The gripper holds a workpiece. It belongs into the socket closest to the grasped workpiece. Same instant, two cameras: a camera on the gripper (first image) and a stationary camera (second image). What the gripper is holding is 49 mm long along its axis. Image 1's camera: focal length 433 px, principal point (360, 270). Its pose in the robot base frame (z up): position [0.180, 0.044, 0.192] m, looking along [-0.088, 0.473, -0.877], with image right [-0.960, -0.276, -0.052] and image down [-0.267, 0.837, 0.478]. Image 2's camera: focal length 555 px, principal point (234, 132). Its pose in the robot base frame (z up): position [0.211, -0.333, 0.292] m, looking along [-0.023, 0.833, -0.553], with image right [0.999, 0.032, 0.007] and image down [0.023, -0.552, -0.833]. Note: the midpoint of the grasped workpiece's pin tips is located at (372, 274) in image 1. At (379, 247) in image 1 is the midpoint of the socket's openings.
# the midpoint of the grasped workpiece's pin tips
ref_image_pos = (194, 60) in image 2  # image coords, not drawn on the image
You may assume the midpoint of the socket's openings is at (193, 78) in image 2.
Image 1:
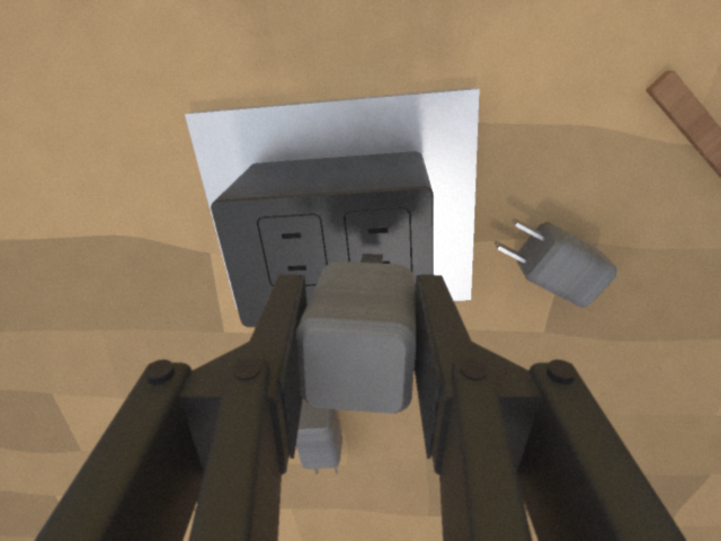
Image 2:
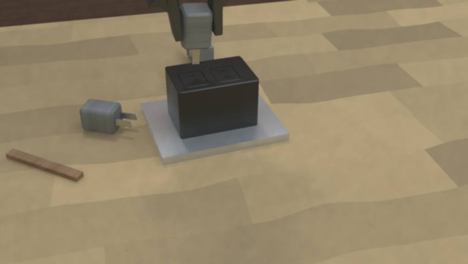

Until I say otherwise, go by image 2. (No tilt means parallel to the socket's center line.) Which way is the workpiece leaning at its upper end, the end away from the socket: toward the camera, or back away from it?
Toward the camera
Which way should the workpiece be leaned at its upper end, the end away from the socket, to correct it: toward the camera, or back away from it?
Back away from it
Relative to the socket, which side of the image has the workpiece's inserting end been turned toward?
Left
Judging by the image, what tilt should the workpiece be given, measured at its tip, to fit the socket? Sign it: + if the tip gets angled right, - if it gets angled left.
4°
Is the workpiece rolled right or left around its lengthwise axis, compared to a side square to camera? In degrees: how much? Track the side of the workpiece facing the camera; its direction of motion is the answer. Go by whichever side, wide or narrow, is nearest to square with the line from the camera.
Unclear from this view: probably between 7° right and 36° right. I'd look again from closer, or from another side.
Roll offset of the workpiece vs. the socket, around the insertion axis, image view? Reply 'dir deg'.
cw 5
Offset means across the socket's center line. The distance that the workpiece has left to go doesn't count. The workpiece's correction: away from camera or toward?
Toward the camera.
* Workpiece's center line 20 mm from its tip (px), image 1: (366, 305)
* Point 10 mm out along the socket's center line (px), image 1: (378, 260)
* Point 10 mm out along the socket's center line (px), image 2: (192, 68)
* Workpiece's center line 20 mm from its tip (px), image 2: (195, 39)
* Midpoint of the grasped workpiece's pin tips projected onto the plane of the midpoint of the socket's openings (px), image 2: (194, 78)
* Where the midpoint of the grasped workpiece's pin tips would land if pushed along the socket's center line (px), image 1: (374, 249)
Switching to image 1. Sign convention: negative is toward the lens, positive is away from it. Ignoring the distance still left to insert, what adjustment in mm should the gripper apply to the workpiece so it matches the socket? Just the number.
-1
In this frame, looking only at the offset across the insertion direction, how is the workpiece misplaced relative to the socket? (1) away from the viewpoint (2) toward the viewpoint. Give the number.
1
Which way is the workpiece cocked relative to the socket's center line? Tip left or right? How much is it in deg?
3° right
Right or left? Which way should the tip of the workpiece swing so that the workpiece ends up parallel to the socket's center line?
Left
